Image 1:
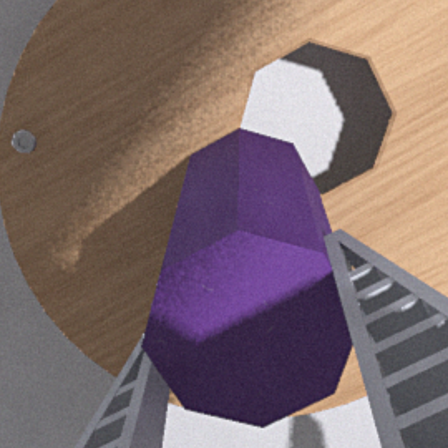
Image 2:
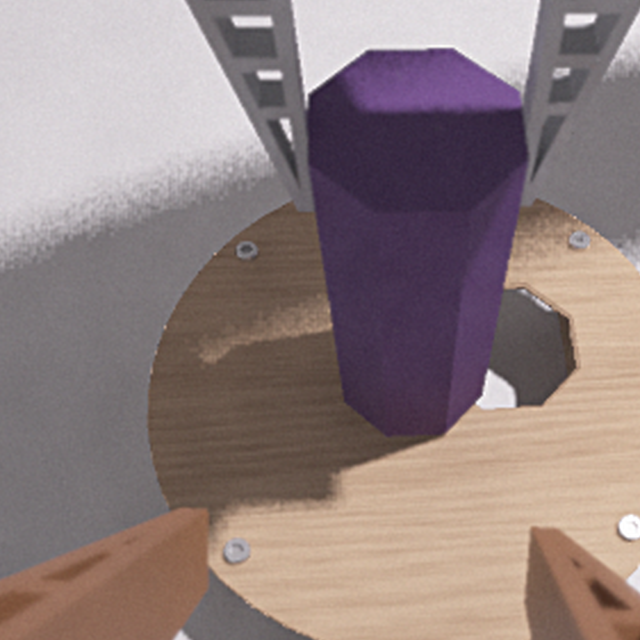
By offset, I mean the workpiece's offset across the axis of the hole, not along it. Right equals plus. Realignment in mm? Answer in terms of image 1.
19.4 mm

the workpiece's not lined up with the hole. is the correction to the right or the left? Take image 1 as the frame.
to the right

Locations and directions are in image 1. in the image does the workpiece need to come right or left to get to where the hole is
right

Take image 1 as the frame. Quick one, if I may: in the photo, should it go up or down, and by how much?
Up, 21.6 mm

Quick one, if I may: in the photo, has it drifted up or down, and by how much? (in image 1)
Down, 21.6 mm
